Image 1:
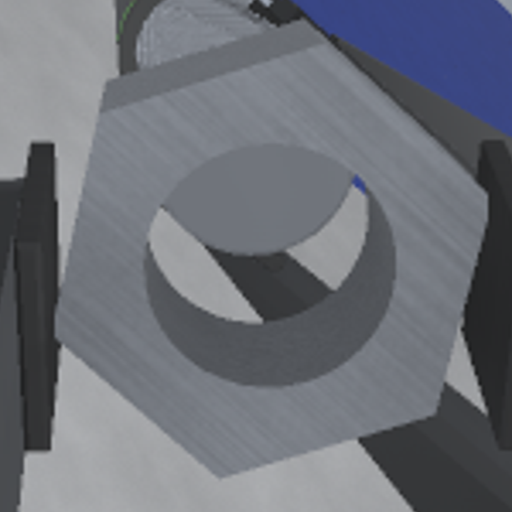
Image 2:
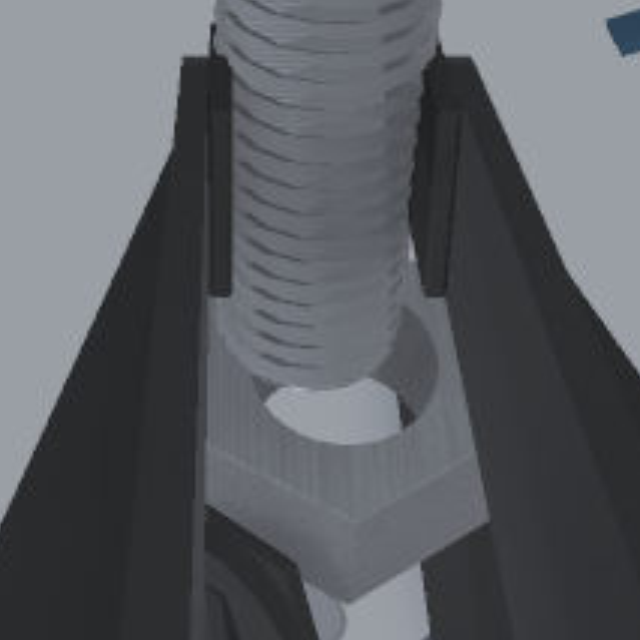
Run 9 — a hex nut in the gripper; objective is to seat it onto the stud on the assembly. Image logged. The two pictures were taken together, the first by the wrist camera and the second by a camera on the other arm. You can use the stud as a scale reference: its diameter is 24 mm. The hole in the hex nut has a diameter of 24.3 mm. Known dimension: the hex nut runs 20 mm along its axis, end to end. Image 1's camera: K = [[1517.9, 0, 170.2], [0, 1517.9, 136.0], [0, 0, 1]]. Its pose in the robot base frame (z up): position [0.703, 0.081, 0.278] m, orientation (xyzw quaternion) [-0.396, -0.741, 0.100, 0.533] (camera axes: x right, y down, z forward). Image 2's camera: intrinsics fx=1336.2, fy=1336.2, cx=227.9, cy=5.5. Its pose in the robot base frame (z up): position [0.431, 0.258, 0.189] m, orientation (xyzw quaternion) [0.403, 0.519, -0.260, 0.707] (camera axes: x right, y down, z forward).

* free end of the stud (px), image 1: (254, 156)
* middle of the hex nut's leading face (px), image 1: (256, 215)
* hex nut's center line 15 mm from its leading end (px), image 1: (266, 252)
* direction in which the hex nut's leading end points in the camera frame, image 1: [-0.01, -0.19, 0.98]
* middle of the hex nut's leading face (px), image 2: (343, 359)
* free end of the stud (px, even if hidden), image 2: (308, 318)
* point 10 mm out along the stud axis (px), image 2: (305, 365)
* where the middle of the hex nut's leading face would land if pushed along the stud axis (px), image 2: (344, 344)
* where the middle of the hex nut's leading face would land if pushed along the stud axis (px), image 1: (254, 208)
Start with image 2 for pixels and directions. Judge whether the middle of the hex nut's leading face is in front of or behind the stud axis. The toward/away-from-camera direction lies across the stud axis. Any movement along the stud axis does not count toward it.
in front
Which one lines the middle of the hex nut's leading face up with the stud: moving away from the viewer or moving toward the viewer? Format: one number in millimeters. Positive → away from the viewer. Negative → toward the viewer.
3.5
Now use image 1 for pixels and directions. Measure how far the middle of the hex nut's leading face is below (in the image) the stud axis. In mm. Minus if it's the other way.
6.0
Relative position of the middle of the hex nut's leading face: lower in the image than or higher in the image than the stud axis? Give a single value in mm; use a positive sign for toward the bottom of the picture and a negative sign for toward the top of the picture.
6.0
